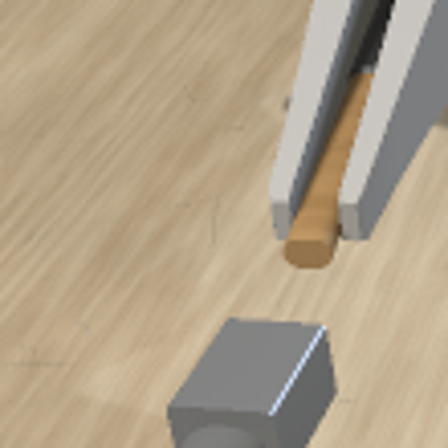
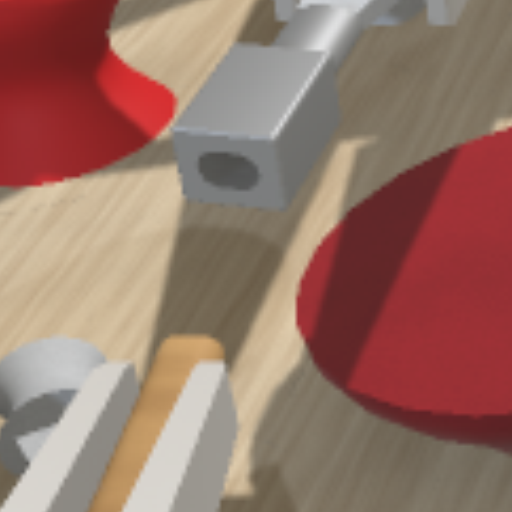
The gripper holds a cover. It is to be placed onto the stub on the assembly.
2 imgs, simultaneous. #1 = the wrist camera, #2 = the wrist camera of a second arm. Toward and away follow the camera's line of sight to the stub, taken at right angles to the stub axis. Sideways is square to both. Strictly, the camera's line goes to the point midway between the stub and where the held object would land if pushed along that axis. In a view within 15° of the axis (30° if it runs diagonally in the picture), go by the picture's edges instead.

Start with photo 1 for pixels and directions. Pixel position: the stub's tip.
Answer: (307, 254)
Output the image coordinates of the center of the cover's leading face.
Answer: (282, 355)
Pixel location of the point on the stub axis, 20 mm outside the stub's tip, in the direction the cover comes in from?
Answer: (273, 343)
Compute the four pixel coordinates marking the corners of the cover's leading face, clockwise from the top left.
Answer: (225, 316), (326, 322), (338, 394), (240, 387)
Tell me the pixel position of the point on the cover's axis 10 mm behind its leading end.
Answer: (251, 406)
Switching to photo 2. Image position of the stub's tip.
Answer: (192, 352)
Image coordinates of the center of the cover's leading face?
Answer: (228, 170)
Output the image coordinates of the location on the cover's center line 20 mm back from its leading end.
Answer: (295, 72)
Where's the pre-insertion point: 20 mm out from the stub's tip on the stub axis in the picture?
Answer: (243, 230)
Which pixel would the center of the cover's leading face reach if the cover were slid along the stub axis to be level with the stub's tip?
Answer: (157, 329)
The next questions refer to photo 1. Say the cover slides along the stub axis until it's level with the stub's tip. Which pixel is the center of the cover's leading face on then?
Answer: (327, 234)
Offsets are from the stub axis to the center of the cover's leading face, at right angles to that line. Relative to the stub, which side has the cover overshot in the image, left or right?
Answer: Right
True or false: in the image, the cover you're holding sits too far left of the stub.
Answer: False
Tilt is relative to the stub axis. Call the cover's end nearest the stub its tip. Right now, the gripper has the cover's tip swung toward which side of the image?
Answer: Right
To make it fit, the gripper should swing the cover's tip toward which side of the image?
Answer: Left
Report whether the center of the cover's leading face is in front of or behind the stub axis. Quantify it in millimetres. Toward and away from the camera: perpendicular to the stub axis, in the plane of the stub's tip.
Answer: 4 mm in front
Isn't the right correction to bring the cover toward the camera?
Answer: No
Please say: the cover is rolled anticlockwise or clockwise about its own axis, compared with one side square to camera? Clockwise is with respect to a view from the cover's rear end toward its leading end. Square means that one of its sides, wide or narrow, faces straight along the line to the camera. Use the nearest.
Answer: anticlockwise
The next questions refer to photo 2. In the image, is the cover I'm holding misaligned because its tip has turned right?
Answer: No
